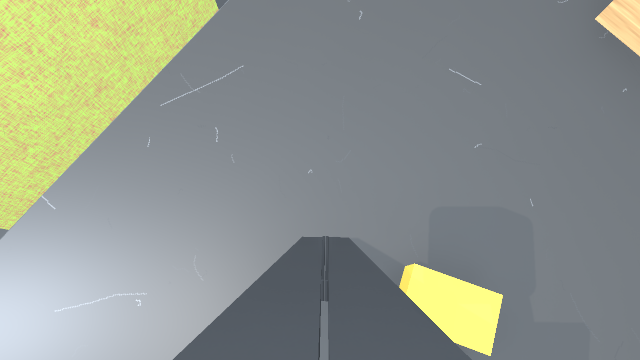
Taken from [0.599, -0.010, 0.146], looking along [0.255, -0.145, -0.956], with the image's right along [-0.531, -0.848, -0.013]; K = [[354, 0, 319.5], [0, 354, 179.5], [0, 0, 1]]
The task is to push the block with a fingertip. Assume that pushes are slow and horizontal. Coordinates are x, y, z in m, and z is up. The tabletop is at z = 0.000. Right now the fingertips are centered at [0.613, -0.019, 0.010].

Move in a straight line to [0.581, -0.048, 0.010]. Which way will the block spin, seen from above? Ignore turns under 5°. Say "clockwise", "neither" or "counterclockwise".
clockwise

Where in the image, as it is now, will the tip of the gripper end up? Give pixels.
[435, 275]

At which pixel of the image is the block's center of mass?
[443, 307]

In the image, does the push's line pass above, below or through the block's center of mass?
Above it
